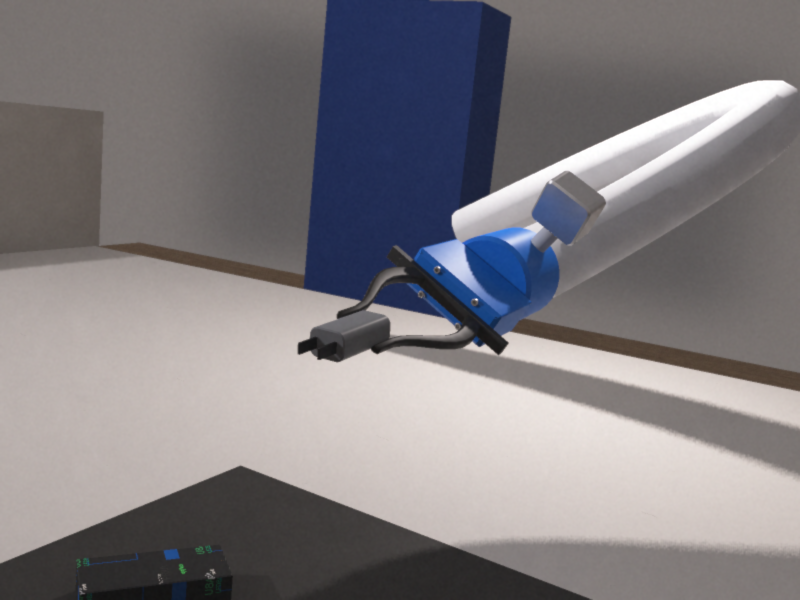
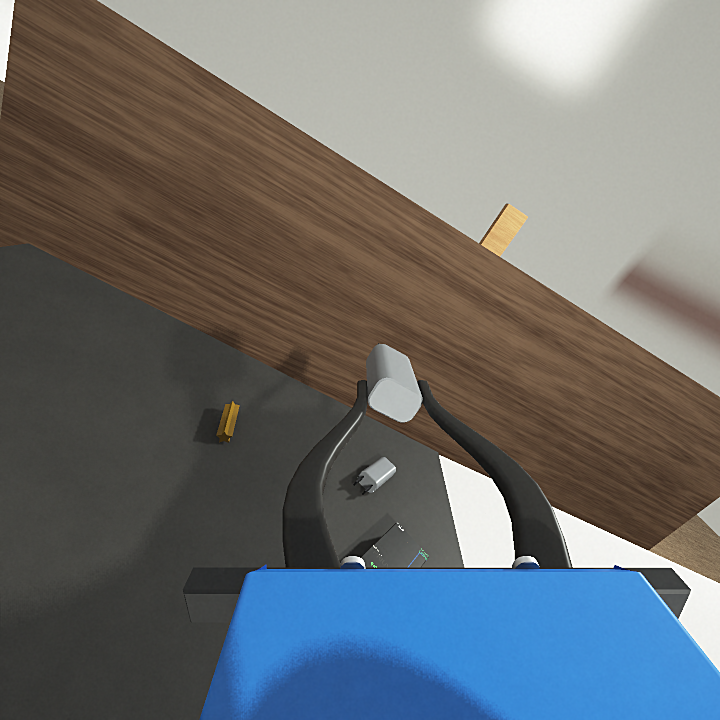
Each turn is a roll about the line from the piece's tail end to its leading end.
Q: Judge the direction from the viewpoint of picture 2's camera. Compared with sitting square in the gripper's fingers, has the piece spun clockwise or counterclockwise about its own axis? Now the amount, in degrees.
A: 29 deg clockwise
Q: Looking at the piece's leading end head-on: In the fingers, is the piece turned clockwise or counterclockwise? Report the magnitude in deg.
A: 29 deg counterclockwise
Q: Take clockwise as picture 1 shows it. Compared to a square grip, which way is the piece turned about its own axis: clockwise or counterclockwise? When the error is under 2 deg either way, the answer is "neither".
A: Counterclockwise
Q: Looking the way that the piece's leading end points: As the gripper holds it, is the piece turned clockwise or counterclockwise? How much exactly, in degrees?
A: 29 deg clockwise
